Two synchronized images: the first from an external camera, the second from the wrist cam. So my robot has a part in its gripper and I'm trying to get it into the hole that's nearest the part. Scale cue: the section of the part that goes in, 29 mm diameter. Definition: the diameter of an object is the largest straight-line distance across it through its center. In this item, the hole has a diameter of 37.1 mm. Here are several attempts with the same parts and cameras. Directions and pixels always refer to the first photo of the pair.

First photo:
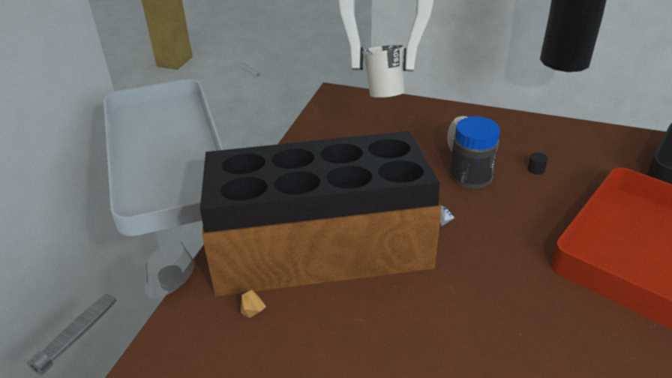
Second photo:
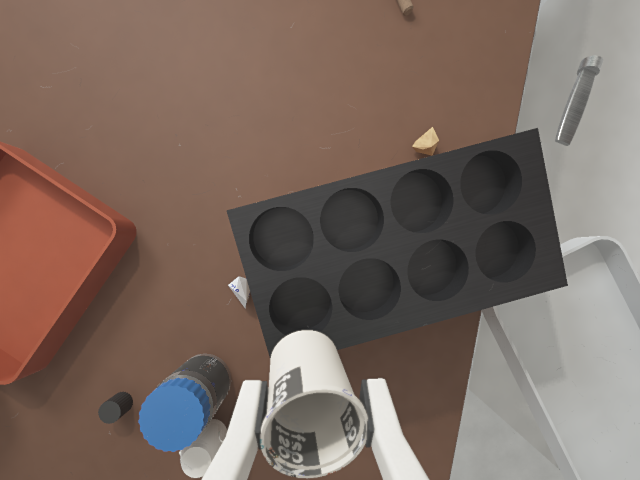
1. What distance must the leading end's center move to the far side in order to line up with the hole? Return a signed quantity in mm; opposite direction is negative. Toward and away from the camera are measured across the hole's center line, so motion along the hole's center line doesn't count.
-8

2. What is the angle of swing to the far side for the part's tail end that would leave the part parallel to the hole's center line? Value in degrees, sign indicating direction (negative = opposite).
-11
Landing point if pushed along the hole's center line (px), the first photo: [387, 144]
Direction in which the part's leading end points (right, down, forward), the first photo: [0.12, 0.93, 0.34]

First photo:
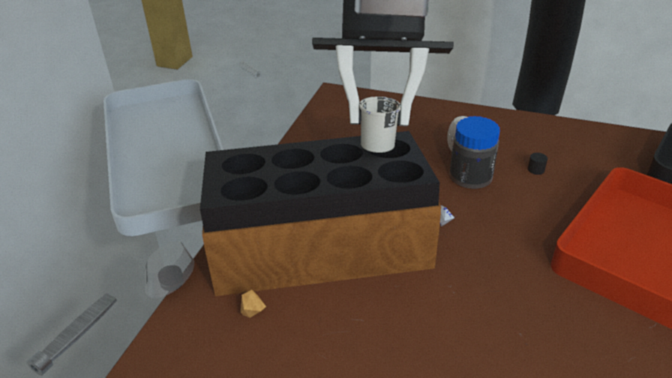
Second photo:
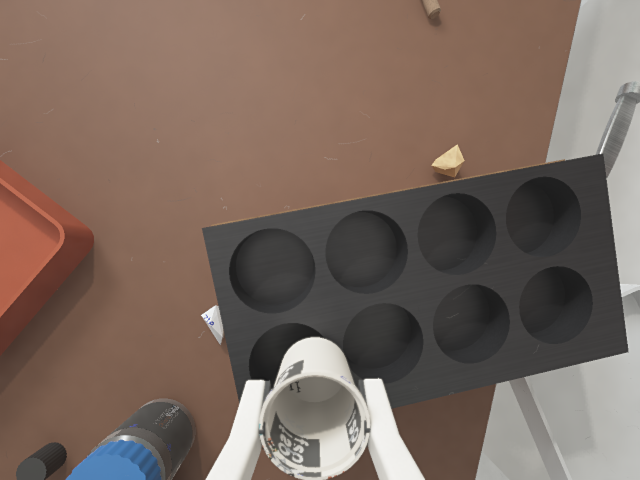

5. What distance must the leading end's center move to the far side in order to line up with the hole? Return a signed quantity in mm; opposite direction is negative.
-1

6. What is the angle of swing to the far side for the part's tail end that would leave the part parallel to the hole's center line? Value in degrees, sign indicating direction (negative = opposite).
1
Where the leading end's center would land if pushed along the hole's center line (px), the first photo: [377, 147]
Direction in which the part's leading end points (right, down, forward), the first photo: [-0.02, 0.85, 0.52]

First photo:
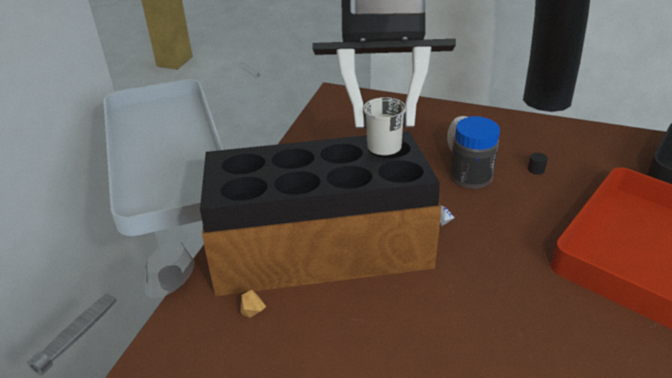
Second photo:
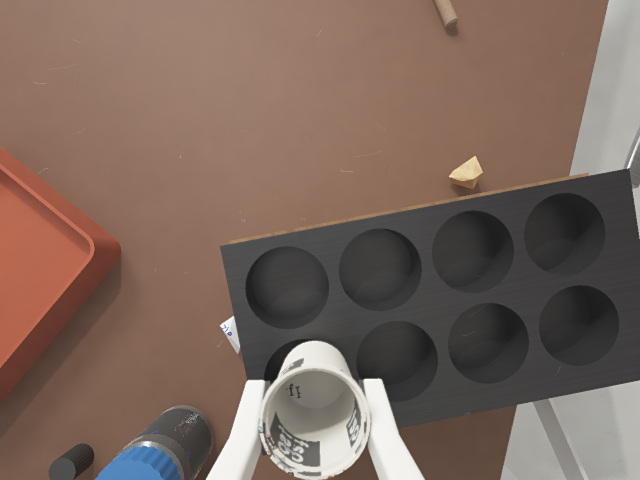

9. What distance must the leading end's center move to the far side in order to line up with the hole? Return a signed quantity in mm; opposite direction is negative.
4

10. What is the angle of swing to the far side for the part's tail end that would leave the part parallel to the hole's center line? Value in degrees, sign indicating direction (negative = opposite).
5
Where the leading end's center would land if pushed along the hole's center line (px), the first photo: [384, 150]
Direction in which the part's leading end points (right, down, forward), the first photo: [0.04, 0.81, 0.59]
